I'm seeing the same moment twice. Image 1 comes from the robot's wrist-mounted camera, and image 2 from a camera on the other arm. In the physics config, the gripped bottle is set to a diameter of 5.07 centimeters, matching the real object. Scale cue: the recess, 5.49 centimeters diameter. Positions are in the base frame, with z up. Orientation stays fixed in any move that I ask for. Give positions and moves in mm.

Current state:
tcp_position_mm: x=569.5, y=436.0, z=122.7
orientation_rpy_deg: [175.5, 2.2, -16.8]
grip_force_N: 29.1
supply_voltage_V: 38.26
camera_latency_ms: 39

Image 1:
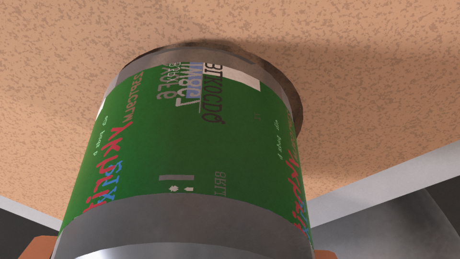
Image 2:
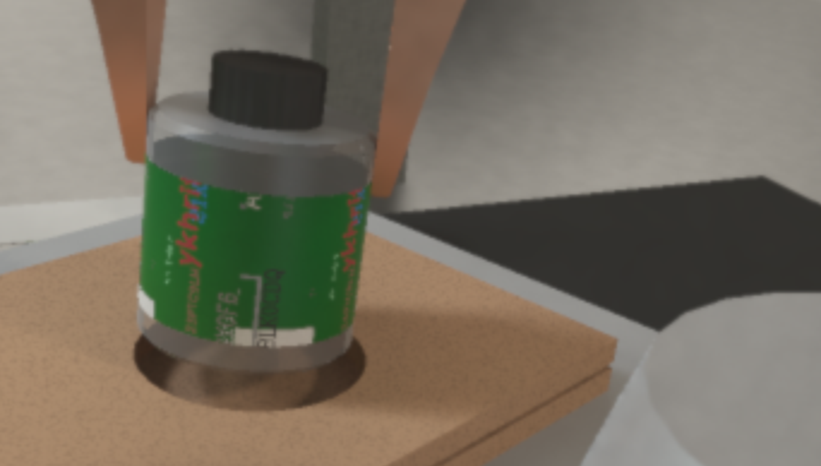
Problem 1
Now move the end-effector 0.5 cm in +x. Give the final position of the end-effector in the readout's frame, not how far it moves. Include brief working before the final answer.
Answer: Now at x=569.5, y=436.0, z=122.7
Move by x=5.0, y=0.0, z=0.0
x: 569.5 + 5.0 = 574.5
y: 436.0 + 0.0 = 436.0
z: 122.7 + 0.0 = 122.7
So: x=574.5, y=436.0, z=122.7
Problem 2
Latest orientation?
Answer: [175.5, 2.2, -16.8]
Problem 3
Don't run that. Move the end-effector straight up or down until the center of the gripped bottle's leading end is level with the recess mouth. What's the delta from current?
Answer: x=0.0, y=0.0, z=-3.3
